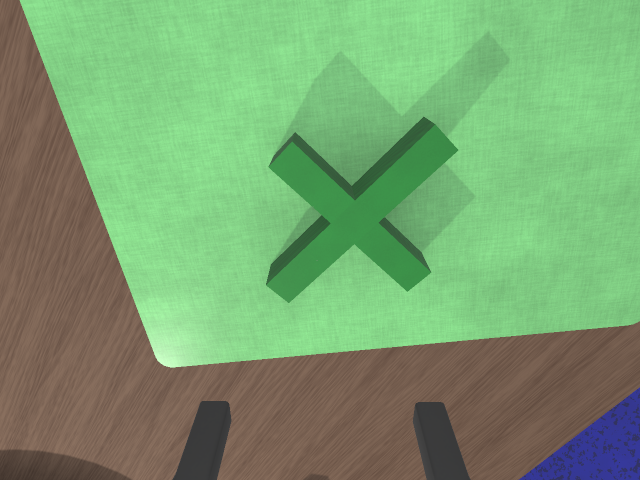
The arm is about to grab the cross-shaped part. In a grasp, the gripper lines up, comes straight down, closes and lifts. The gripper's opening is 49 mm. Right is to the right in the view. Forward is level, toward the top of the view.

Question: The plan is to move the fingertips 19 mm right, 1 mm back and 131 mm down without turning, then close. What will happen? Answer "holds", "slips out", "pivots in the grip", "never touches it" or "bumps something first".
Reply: never touches it

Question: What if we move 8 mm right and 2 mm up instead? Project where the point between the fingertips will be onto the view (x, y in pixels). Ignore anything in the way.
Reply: [351, 416]
